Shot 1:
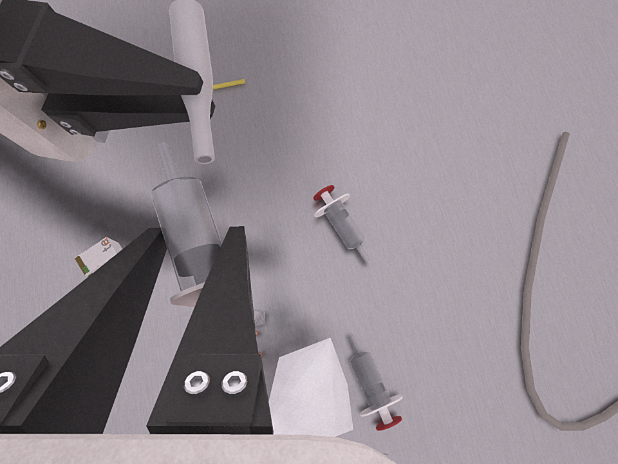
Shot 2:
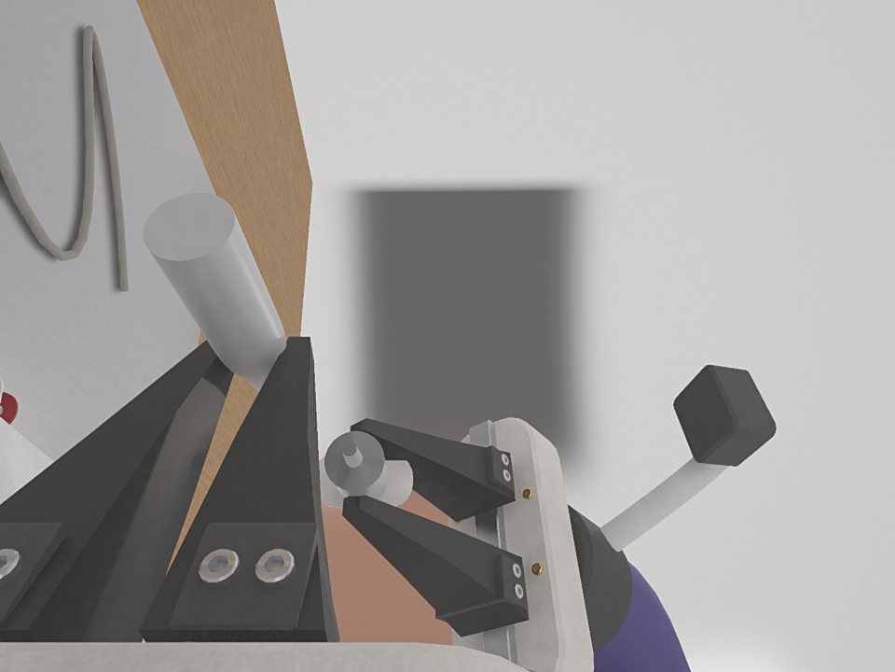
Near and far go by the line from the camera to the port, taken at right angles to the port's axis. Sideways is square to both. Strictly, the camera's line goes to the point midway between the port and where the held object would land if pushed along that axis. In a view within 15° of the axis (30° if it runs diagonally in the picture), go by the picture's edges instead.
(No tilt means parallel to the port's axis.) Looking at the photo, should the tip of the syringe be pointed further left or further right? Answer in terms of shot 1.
It should be pointed further right.
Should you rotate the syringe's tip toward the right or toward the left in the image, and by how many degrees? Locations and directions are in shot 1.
Toward the right, 11°
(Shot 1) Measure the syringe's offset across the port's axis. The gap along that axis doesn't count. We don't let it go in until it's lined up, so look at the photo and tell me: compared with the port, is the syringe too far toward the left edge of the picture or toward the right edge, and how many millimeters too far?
Toward the left edge, 16.6 mm
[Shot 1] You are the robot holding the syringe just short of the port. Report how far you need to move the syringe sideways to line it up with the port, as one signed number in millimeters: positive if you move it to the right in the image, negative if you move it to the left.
+16.6 mm
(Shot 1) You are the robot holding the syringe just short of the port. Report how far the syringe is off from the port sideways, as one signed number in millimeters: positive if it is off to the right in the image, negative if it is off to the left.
-16.6 mm
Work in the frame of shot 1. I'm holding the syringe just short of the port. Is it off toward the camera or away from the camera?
It's off toward the camera.
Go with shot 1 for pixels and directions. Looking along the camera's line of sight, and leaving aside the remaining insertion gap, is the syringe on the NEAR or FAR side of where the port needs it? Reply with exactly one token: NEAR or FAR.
NEAR
